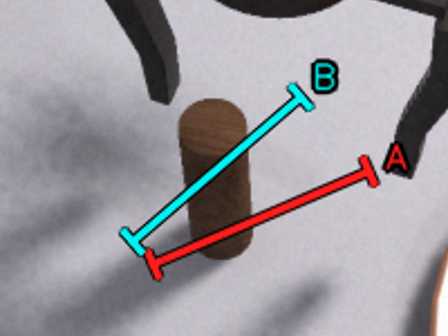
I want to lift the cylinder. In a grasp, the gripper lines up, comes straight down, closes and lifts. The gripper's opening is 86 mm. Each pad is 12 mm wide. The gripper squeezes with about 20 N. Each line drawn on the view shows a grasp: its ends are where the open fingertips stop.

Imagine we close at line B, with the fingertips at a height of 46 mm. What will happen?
It's held firmly, and lifts cleanly.
